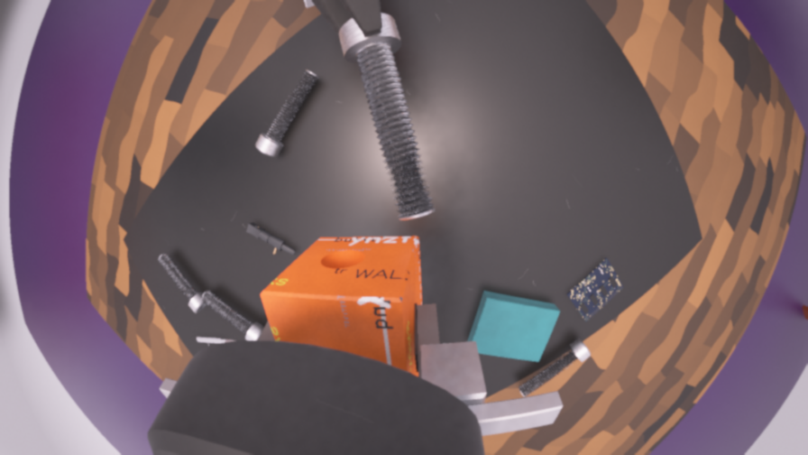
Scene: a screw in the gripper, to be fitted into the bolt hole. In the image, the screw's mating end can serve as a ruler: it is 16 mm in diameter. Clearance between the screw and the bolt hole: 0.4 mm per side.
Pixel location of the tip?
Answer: (417, 215)

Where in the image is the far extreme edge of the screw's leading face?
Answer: (415, 213)

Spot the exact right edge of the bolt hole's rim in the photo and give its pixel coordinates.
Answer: (365, 256)

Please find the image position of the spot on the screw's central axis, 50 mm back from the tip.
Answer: (386, 97)

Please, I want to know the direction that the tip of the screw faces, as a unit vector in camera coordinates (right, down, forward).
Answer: [0.25, 0.96, 0.15]

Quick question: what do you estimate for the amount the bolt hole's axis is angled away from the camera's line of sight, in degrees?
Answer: 67 deg

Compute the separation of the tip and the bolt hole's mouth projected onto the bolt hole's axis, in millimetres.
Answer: 10.2 mm

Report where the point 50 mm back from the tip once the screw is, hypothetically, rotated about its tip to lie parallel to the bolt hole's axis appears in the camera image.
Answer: (409, 90)

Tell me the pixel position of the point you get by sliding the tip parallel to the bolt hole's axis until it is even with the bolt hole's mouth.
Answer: (418, 238)

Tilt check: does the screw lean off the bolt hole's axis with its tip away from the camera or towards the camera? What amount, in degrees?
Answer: towards, 10 deg

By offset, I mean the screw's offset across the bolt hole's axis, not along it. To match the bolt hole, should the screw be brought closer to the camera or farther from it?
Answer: Closer

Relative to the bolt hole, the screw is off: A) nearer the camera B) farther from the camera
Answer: B

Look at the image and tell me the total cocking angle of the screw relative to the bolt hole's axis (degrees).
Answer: 14 deg
